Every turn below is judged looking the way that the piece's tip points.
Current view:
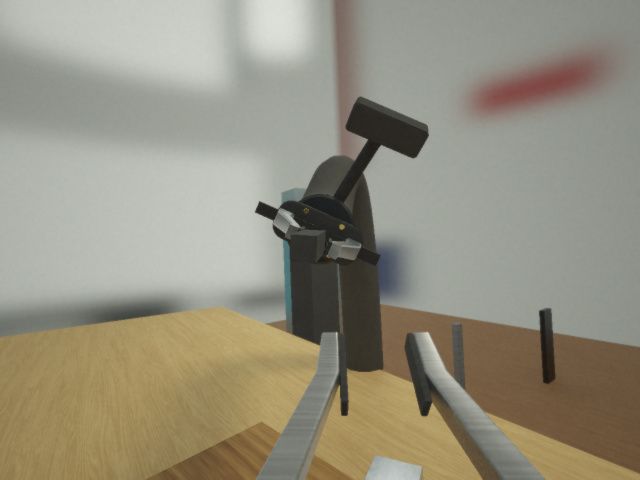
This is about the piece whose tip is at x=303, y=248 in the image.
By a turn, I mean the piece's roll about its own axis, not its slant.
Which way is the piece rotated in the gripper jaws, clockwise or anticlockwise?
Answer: Clockwise
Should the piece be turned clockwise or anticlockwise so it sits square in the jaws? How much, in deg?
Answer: Anticlockwise, 21.3°
